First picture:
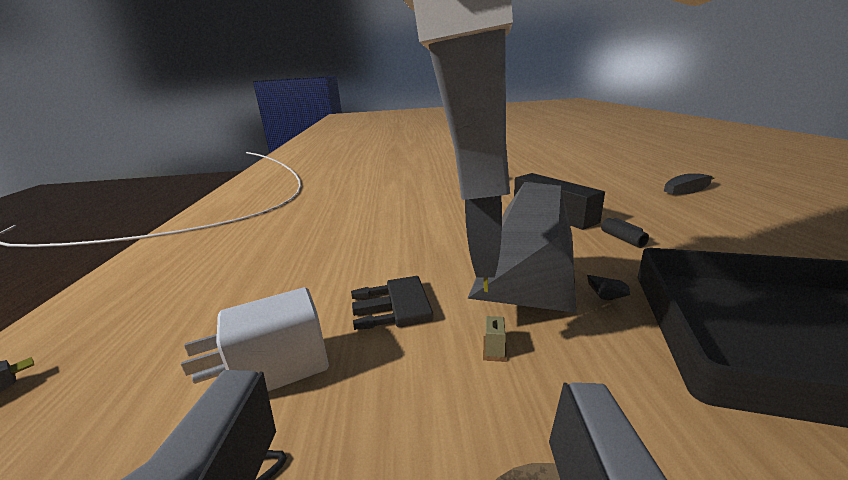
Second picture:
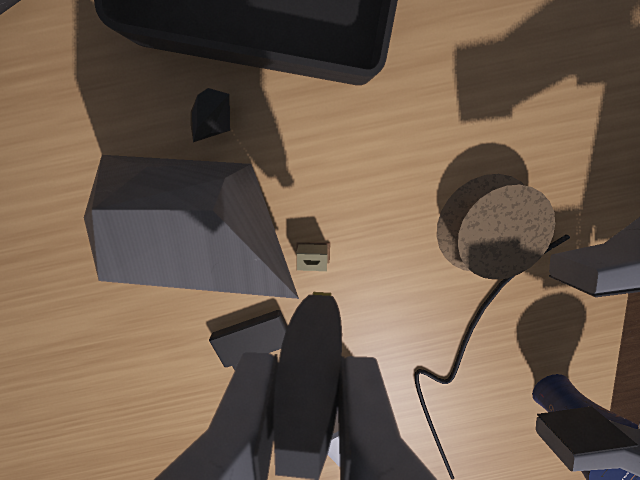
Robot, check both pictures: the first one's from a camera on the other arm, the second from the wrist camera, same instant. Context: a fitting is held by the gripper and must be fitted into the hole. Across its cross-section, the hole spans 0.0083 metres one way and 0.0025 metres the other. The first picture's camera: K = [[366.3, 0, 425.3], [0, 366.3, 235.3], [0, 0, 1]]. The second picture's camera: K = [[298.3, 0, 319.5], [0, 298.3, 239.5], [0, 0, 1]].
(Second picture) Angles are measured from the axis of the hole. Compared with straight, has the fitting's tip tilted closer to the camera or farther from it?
Closer to the camera.
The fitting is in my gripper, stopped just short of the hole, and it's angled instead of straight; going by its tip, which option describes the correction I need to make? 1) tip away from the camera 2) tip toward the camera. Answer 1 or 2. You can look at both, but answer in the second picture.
1
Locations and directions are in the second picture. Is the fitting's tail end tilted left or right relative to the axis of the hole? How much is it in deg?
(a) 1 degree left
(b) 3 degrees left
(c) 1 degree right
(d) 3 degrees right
b
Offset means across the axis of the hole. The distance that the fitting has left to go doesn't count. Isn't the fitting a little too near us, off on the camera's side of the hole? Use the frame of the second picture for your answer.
No
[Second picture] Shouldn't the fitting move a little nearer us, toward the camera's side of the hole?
Yes
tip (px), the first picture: [486, 288]
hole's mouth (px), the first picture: [495, 324]
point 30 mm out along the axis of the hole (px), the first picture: [496, 268]
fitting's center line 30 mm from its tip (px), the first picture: [484, 225]
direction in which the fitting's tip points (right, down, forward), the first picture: [0.07, 0.96, 0.28]
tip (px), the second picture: [322, 294]
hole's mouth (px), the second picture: [311, 262]
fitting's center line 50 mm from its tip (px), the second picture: [307, 393]
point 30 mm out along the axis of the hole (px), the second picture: [308, 292]
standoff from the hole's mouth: 22 mm
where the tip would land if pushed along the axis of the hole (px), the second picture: [322, 271]
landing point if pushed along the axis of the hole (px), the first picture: [485, 330]
